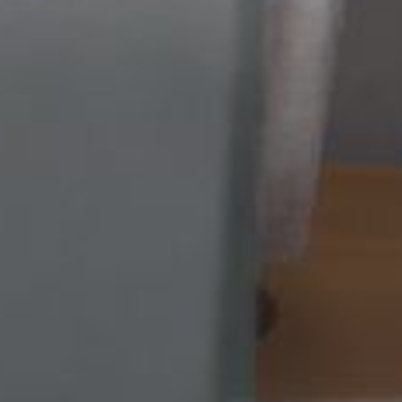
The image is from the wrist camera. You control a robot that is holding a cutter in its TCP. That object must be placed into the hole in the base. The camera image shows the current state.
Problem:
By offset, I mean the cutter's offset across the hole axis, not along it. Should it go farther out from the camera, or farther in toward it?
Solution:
Farther in toward the camera, 2 mm.

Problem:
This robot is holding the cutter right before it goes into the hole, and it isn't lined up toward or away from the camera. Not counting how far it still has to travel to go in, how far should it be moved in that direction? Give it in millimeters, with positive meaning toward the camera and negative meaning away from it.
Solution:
+2 mm

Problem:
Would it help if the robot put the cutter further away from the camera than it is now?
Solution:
No

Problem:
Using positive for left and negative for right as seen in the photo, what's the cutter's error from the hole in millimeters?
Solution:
-3 mm

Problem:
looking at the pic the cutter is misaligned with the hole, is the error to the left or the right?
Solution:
to the right

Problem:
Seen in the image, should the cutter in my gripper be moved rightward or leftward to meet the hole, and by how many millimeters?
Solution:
Leftward, 3 mm

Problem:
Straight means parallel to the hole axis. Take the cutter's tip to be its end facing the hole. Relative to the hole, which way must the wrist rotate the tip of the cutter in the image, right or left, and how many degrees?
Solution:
Right, 5.2 degrees

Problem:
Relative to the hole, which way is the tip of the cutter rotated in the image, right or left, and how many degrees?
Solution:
Left, 5.2 degrees

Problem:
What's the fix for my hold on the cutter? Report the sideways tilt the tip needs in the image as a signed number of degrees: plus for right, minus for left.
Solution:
5.2°

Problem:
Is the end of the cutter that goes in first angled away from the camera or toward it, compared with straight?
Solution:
away
